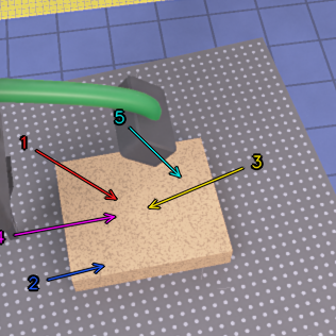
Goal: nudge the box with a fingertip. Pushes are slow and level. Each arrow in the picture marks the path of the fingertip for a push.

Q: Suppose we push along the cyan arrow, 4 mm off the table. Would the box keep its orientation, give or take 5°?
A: No.
